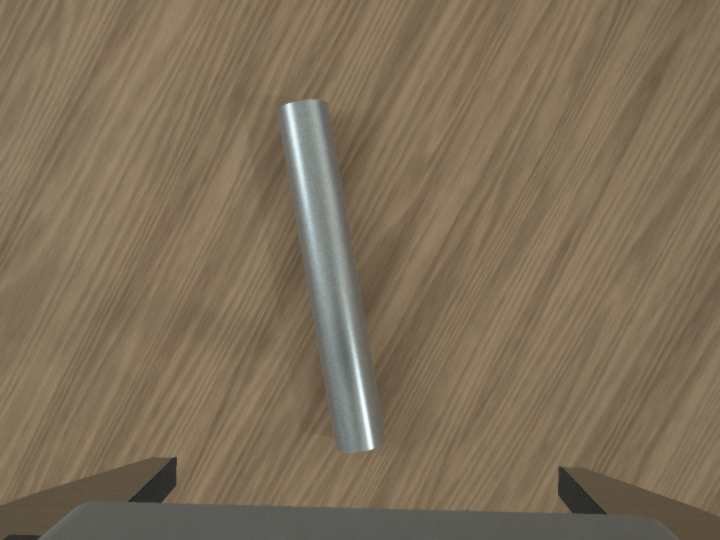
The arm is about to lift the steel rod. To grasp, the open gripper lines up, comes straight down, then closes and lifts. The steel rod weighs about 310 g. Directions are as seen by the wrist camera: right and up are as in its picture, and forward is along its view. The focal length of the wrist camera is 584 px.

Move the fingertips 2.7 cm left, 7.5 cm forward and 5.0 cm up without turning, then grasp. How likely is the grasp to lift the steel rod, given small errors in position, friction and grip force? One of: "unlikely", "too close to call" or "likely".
likely
